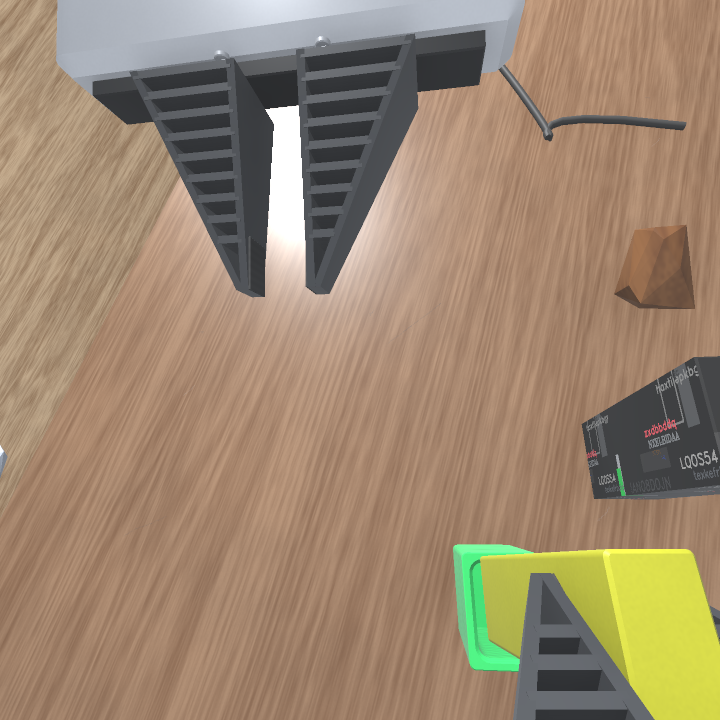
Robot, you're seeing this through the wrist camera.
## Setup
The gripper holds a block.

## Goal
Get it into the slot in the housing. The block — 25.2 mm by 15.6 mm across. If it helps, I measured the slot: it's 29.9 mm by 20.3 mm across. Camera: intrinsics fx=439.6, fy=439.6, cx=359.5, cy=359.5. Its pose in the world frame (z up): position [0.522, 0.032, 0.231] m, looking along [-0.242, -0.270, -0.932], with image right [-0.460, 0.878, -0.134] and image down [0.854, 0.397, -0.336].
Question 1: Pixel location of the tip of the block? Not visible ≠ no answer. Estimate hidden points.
(507, 597)
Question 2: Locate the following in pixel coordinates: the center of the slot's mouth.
(505, 609)
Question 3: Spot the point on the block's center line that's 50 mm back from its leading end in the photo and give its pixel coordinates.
(573, 613)
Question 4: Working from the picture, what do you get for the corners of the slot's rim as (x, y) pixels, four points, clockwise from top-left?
(471, 562), (529, 563), (541, 660), (480, 658)
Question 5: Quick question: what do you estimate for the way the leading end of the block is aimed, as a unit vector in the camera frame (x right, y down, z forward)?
[0.00, 0.42, 0.91]
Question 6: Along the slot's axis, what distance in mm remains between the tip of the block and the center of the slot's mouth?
Hard to tell from nearly end-on: roughly 5 to 24 mm. A side view would settle it.
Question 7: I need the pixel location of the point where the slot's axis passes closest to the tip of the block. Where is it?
(511, 616)
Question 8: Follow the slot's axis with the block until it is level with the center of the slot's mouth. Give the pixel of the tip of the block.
(501, 592)
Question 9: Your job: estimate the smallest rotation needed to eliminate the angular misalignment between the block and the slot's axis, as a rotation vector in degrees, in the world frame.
[5, 8, 0]
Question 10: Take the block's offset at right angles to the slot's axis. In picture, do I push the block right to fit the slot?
Yes
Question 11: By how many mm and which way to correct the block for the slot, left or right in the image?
1 mm right
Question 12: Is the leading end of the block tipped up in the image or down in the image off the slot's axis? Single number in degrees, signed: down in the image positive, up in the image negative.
5
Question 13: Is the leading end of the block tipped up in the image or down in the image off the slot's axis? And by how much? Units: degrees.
Down, 5°
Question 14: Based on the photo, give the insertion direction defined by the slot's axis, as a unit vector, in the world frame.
[0.00, 0.00, -1.00]
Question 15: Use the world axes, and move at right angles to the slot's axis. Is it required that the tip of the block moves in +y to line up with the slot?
Yes
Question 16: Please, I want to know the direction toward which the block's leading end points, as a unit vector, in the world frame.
[0.14, -0.08, -0.99]
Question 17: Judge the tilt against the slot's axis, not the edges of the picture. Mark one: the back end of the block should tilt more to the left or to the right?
left
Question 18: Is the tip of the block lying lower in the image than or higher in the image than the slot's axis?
Higher
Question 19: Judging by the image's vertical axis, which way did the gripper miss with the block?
Up
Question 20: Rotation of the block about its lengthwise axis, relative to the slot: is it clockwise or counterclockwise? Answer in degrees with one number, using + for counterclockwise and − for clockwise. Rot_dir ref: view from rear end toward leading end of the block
0
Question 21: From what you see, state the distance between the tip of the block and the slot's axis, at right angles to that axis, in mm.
6 mm
